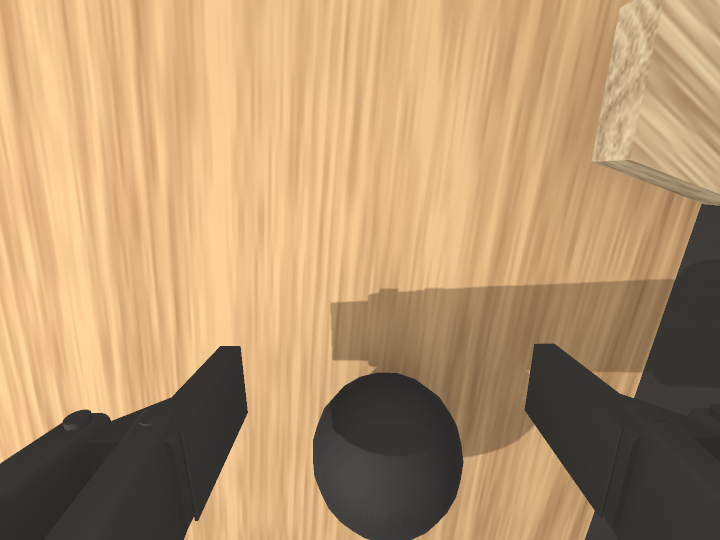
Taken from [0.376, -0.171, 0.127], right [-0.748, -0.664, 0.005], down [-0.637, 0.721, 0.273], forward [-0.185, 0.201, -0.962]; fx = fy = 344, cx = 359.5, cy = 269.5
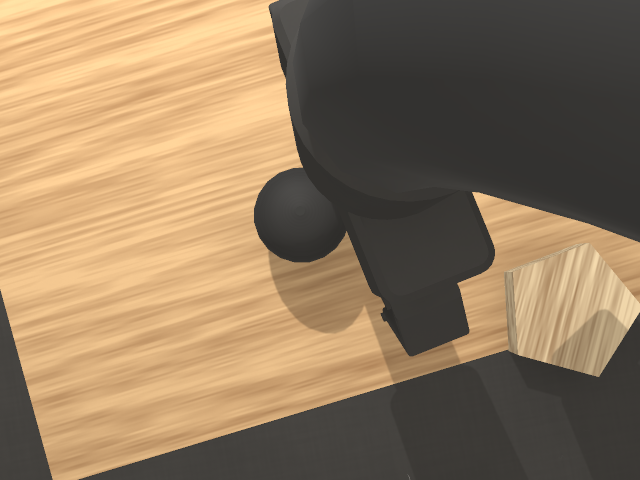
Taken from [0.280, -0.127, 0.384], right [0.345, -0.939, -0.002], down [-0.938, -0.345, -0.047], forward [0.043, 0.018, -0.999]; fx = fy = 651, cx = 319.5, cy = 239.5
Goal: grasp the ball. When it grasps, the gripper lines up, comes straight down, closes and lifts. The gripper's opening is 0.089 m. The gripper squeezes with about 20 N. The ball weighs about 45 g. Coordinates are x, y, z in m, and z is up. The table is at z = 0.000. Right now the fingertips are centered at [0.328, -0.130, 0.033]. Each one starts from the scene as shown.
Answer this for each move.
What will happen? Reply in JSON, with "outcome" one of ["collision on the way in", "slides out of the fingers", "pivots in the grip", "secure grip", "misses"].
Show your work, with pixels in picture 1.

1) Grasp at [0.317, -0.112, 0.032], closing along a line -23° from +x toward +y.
Open fingertips: [310, 322] and [424, 525]
Their height above the table: 0.032 m
Way in: clear.
The fingers overlap it by 0.020 m from their tips.
Width at the pads: 0.050 m
Once gripped, the pads press on it about 10° from head-on.
Weight: about 45 g
Center of mass: [386, 449], 0.000 m horizontally from the middle of where it's gripped
The pads can hold that.
Answer: {"outcome": "secure grip"}

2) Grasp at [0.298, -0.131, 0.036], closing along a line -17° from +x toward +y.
Open fingertips: [387, 329] and [516, 528]
Their height above the table: 0.036 m
Way in: clear.
The fingers overlap it by 0.012 m from their tips.
They meet a corner or a slope.
That's too steep for friction to hold.
Answer: {"outcome": "slides out of the fingers"}

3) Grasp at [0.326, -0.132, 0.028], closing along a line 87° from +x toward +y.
Open fingertips: [301, 451] and [498, 275]
Their height above the table: 0.028 m
Way in: a finger hits the ball at [323, 496].
Answer: {"outcome": "collision on the way in"}
